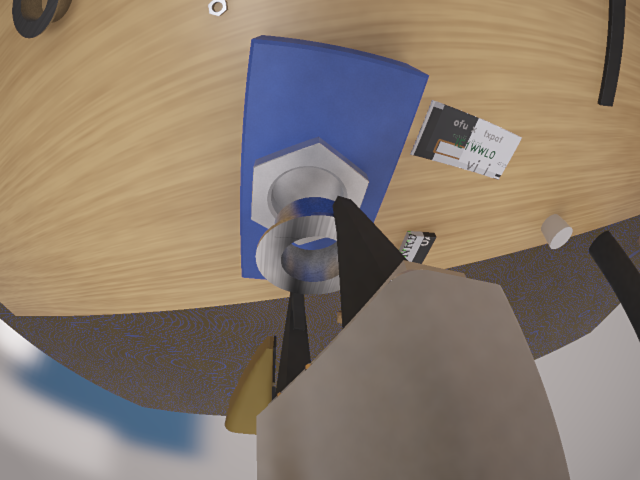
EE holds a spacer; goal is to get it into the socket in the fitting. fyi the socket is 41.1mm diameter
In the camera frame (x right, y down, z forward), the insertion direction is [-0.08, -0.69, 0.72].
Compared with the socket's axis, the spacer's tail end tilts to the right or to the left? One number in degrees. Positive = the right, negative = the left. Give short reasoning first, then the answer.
Leading end at (313, 228)
20 mm back along its center line: (315, 258)
If it were straight, that would be at (315, 258)
The difference has a component of 0.0 px to the left
At about 2.24 px/mm, that's 0.0 / 2.24 = 0.0 mm
Its tail end leans asin(0.0 / 20) = 0° that way
So: 0

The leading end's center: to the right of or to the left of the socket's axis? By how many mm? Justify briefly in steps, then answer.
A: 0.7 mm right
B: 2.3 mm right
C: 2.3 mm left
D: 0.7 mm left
Leading end at (313, 228), socket at (307, 201)
Gap along the axis ≈ 22.6 mm
Pushed straight in, it lands at (311, 201)
Its miss has a component of 4.1 px to the right
Scale that way ≈ 1.79 px/mm
Offset = 4.1 / 1.79 = 2.3 mm
So: B
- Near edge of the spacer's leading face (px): (311, 197)
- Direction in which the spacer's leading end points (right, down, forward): [-0.08, -0.69, 0.72]
